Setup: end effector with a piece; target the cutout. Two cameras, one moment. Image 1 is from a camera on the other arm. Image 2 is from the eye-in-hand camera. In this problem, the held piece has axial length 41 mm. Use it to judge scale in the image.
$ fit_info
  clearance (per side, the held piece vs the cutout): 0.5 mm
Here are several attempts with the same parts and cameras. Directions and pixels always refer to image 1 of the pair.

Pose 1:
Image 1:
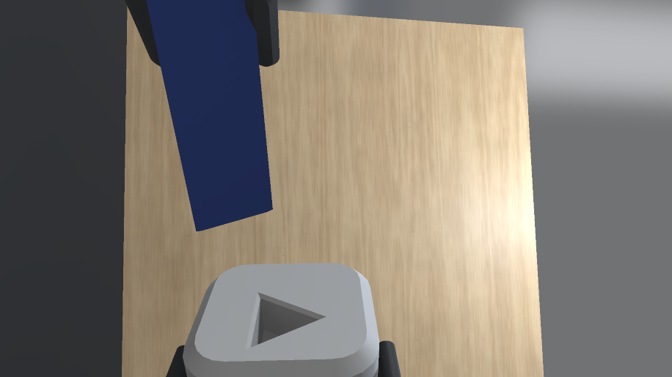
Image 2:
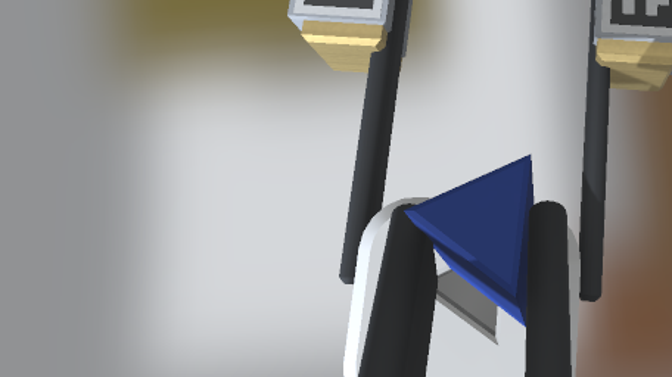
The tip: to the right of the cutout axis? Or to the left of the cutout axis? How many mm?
6 mm left

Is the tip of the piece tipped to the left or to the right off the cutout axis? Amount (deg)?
1° right
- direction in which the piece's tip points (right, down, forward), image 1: [0.01, 0.84, 0.54]

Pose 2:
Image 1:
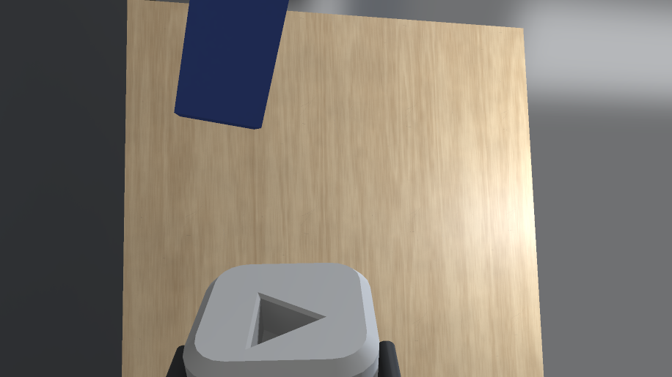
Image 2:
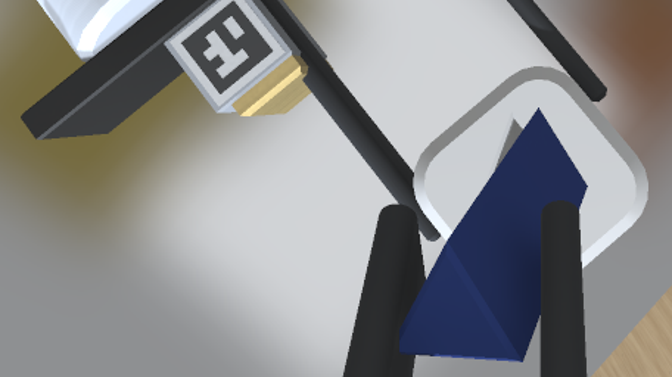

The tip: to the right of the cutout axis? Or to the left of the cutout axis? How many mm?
6 mm left

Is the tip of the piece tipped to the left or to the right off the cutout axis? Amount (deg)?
17° left
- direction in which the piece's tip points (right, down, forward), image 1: [-0.26, 0.89, 0.36]

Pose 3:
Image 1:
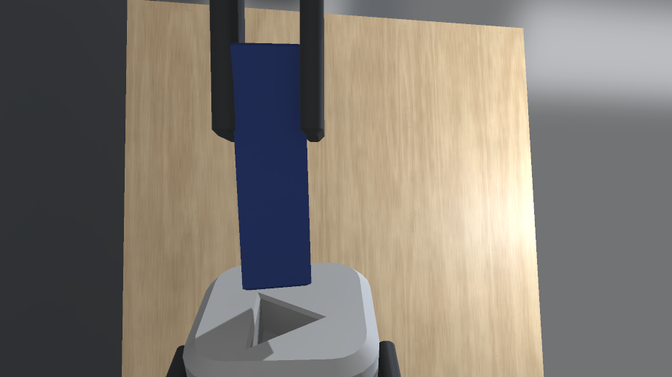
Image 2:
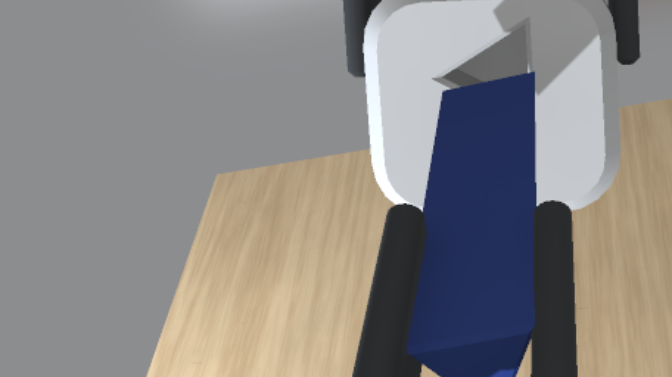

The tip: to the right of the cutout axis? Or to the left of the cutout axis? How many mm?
0 mm

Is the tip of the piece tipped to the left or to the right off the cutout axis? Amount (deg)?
2° left
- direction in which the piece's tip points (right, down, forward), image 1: [0.02, 0.99, 0.15]

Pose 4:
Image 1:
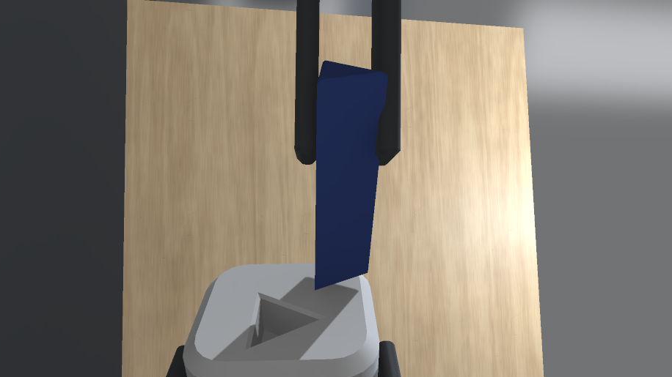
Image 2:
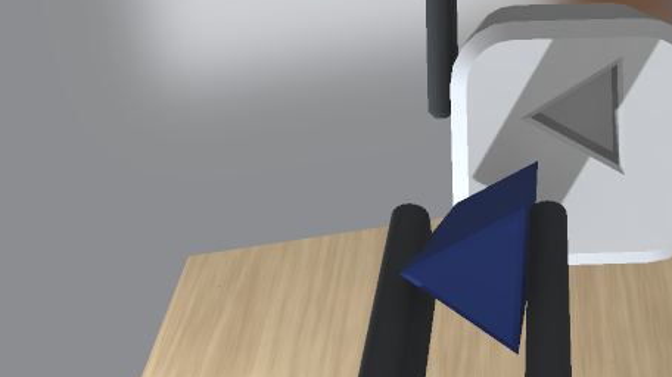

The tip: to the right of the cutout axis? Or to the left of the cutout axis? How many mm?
12 mm right

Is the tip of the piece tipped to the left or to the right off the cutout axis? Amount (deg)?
2° left
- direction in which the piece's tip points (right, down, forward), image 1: [-0.03, 0.83, 0.56]
